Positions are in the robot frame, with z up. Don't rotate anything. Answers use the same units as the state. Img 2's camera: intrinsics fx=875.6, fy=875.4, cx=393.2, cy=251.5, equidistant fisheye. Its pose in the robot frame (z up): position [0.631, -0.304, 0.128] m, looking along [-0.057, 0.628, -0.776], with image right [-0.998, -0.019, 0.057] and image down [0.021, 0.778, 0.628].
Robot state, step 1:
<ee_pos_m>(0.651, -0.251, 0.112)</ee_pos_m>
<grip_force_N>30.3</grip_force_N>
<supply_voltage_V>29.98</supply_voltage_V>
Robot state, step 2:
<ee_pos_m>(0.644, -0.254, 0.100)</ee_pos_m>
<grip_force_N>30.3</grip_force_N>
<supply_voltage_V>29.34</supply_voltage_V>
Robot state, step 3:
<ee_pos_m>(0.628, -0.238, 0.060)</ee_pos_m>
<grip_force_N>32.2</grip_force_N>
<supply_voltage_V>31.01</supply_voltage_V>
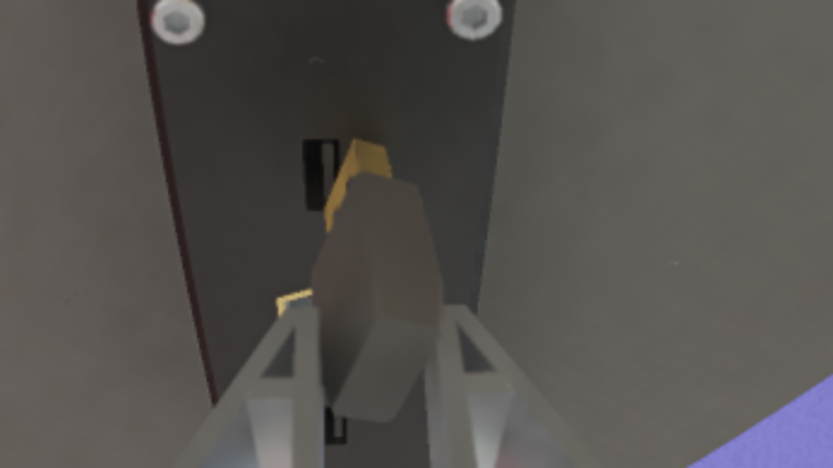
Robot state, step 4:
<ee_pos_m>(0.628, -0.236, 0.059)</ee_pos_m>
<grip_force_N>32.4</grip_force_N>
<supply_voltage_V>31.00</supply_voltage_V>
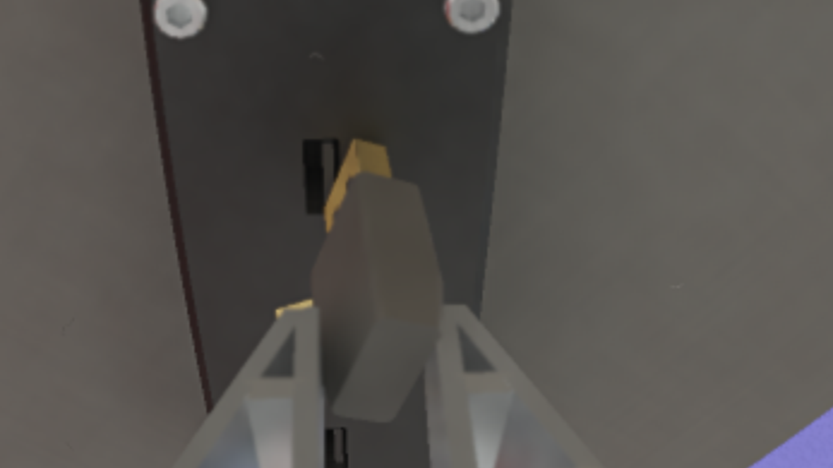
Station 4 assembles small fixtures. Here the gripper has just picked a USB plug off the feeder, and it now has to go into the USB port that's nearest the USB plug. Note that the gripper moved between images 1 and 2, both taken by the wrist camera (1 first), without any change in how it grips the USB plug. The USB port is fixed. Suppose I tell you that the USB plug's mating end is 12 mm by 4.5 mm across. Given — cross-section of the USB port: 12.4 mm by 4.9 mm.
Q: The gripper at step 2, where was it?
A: (0.644, -0.254, 0.100)

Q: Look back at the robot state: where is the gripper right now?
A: (0.628, -0.236, 0.059)

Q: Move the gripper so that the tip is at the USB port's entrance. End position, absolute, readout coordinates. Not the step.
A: (0.632, -0.236, 0.059)
